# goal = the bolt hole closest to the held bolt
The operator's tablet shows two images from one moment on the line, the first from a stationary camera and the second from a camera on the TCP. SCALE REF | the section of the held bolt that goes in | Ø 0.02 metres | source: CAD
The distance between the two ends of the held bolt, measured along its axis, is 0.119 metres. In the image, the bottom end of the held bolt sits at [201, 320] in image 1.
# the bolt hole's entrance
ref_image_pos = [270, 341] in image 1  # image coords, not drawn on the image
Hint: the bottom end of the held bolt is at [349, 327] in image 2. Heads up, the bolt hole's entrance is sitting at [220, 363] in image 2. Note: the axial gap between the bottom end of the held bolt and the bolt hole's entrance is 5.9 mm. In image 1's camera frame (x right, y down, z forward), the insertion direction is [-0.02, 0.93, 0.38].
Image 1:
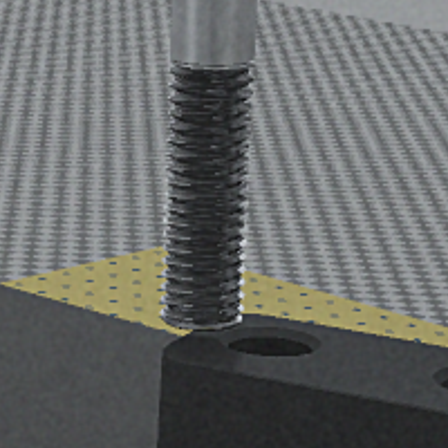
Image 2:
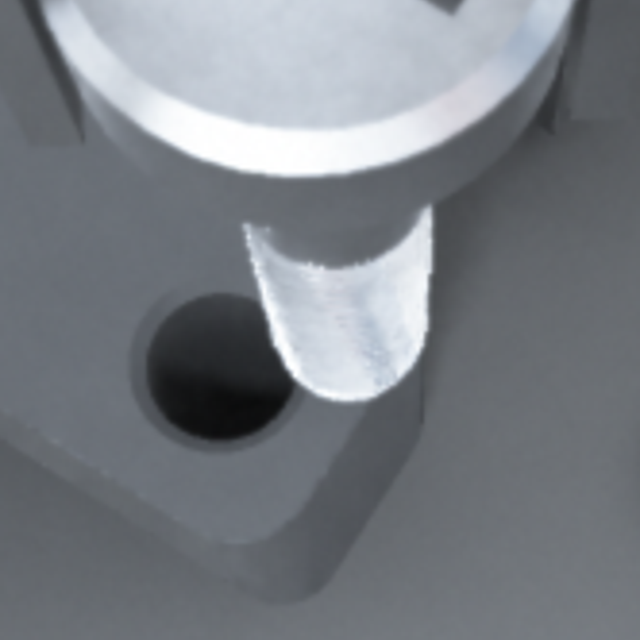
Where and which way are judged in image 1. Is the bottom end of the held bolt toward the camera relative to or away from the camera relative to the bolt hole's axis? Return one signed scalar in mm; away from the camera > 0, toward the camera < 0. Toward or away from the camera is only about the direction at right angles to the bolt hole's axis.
-5.8

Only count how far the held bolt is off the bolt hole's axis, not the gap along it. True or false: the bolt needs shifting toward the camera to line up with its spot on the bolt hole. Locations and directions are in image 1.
False

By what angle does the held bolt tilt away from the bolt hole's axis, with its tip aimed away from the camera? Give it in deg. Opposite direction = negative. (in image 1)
-1

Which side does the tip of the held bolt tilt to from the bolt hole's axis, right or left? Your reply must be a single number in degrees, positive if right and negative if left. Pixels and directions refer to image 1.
+1

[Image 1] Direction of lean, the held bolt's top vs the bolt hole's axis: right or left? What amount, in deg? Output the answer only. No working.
left, 1 degree

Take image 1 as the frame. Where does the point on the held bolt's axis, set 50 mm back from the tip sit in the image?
[210, 111]

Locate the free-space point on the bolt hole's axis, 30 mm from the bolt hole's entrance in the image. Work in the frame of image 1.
[279, 219]

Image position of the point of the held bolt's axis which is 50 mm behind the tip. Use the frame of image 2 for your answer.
[337, 210]

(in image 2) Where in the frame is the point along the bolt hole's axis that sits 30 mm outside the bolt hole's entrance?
[191, 302]

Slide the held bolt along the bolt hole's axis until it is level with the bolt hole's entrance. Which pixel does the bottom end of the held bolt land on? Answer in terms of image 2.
[351, 339]

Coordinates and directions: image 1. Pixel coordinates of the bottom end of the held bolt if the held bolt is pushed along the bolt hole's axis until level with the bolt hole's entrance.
[200, 344]

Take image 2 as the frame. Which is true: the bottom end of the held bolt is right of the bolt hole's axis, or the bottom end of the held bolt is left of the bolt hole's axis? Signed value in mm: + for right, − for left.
+17.4

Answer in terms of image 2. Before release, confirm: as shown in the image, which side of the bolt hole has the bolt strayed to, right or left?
Right
